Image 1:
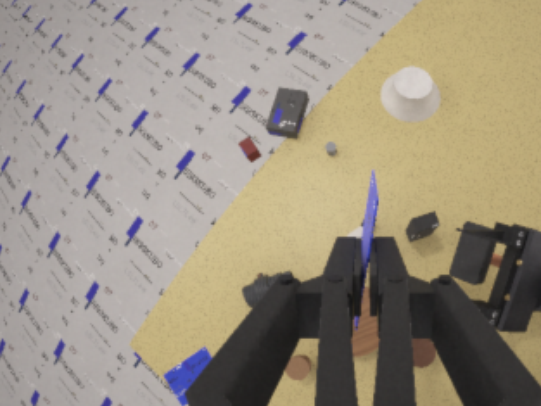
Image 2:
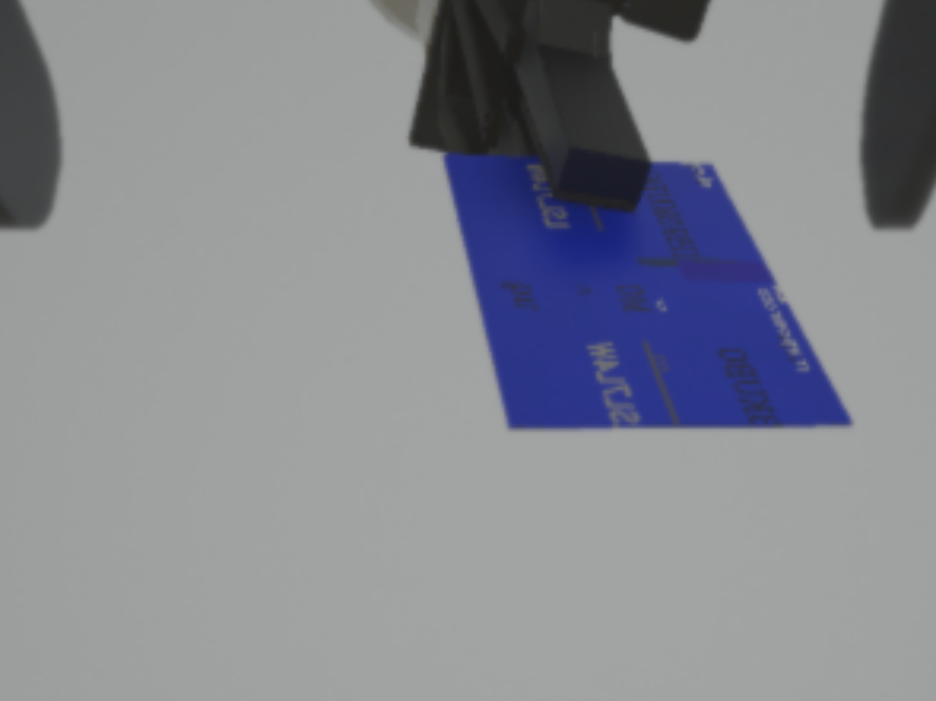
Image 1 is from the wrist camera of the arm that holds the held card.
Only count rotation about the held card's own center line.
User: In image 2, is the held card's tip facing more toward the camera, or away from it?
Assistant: toward
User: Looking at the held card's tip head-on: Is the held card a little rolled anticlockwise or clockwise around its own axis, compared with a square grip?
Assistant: anticlockwise
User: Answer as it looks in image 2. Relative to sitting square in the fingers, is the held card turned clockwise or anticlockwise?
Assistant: anticlockwise
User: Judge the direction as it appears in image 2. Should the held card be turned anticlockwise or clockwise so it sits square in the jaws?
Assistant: clockwise
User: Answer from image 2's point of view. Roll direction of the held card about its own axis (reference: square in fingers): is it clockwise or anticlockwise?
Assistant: anticlockwise
